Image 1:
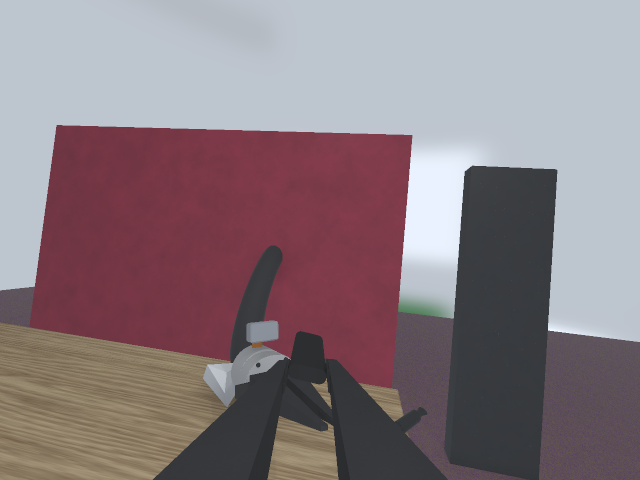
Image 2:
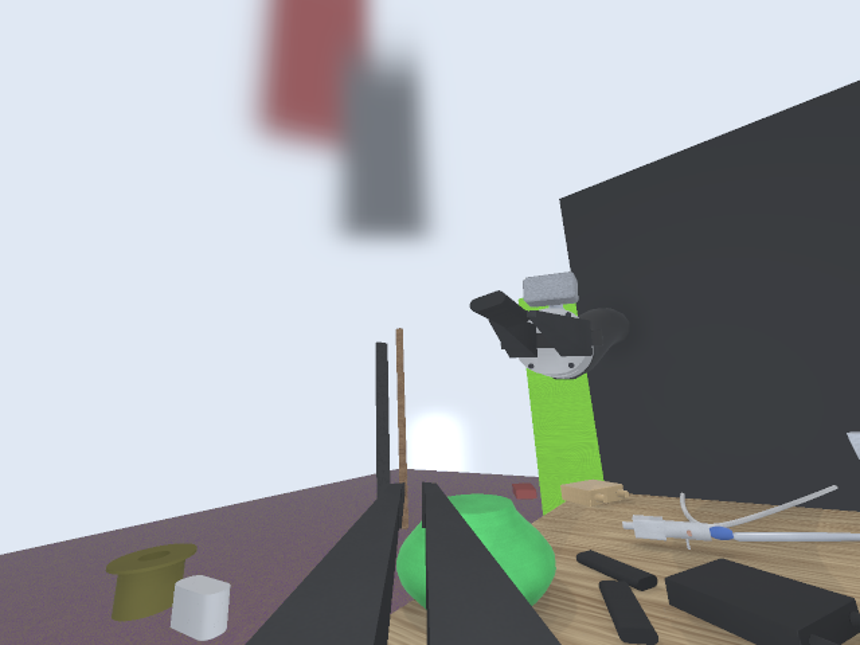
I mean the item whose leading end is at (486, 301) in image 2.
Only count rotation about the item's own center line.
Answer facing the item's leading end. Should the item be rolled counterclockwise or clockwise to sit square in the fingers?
clockwise
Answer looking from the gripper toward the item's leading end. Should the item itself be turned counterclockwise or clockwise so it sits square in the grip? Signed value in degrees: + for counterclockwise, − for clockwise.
14
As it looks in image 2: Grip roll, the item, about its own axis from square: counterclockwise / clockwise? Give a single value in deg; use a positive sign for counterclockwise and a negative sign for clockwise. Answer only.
14
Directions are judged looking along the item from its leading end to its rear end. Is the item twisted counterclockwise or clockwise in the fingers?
counterclockwise
